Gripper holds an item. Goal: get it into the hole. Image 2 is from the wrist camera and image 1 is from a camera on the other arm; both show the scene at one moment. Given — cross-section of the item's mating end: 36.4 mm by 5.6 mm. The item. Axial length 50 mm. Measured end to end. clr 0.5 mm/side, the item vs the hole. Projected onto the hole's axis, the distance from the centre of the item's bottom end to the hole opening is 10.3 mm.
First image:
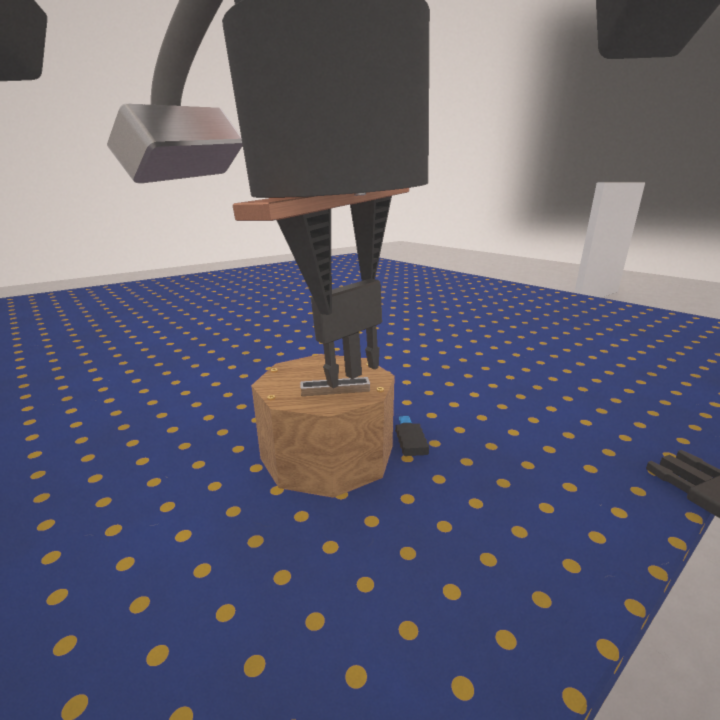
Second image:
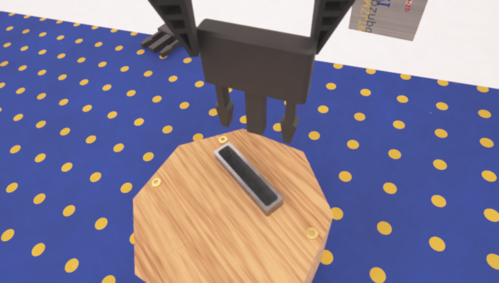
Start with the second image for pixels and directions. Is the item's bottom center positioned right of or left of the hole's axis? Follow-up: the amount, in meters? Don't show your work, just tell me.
0.0078 m right
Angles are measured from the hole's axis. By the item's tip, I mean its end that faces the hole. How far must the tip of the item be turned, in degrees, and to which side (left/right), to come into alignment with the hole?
3 degrees, right
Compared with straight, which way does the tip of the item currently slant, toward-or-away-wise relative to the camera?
Away from the camera
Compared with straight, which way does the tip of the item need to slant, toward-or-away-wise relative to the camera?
Toward the camera
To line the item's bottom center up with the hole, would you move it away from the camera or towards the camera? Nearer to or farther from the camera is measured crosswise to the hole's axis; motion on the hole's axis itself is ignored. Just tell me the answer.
towards
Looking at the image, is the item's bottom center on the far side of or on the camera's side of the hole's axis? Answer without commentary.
far side
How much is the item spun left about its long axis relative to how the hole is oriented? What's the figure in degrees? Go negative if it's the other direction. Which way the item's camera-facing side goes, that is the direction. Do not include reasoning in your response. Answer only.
-33
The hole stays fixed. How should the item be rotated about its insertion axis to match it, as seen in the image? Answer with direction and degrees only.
clockwise 33 degrees
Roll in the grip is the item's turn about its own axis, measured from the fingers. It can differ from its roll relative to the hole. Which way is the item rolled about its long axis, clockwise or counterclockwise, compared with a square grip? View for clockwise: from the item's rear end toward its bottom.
clockwise
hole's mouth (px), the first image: (335, 382)
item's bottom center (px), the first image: (353, 376)
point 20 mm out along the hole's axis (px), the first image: (334, 351)
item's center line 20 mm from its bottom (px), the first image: (351, 342)
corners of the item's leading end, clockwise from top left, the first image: (327, 385), (372, 364), (379, 367), (333, 388)
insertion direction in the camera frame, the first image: [0.01, 0.92, 0.40]
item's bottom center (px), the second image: (256, 129)
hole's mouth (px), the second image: (246, 173)
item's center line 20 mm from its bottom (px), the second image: (256, 98)
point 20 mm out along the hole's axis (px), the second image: (240, 146)
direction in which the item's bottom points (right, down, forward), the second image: [0.03, 0.59, 0.80]
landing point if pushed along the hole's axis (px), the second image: (258, 143)
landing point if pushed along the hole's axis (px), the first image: (354, 392)
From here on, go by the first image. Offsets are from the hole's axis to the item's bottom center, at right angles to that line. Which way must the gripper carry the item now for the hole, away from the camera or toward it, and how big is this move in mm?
Away from the camera, 13.5 mm.
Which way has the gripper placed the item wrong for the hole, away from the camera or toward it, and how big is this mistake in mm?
Toward the camera, 13.5 mm.
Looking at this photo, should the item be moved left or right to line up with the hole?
It should be moved left.
